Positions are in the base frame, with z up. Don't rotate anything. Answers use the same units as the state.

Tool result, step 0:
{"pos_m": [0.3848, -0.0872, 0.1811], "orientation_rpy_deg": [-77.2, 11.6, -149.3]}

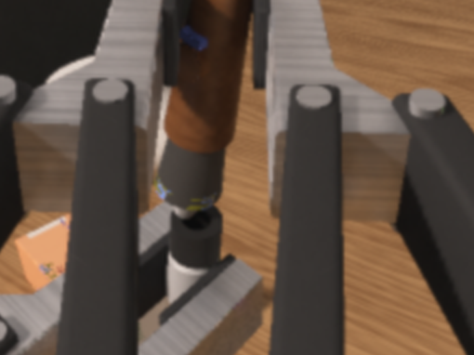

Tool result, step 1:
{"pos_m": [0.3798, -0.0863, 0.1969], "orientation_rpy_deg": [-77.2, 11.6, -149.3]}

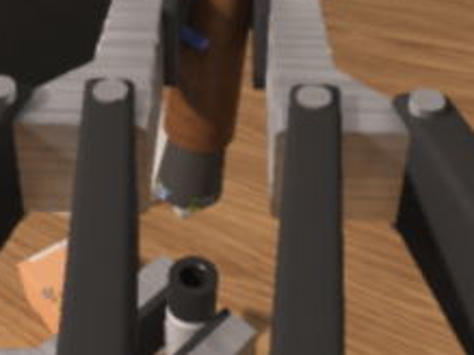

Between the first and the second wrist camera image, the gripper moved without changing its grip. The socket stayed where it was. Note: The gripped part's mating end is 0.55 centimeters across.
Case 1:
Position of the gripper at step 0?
[0.3848, -0.0872, 0.1811]
